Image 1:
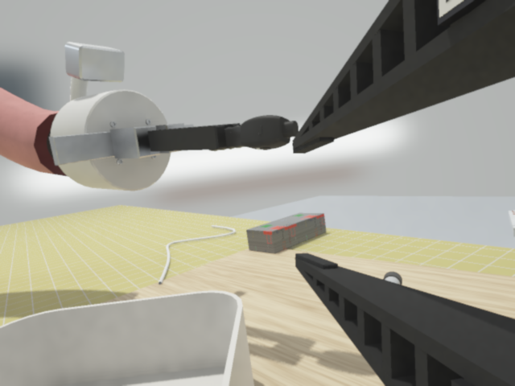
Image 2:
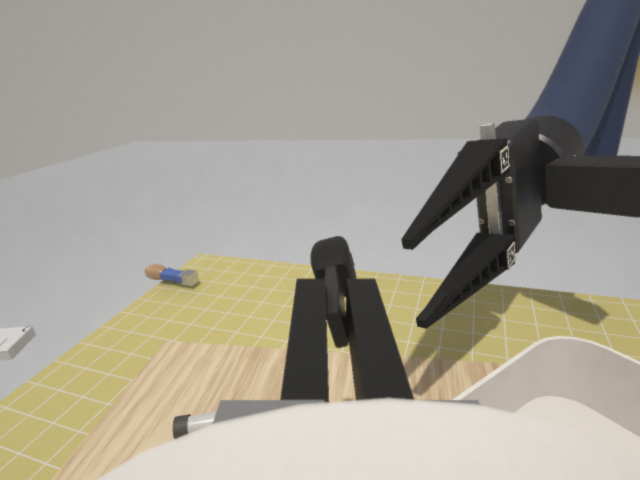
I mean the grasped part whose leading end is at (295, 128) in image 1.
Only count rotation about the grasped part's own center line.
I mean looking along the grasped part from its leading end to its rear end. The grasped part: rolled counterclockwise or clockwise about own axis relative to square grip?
Clockwise

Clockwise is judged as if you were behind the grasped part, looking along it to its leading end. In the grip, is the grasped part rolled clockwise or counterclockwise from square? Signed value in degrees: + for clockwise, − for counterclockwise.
-15.6
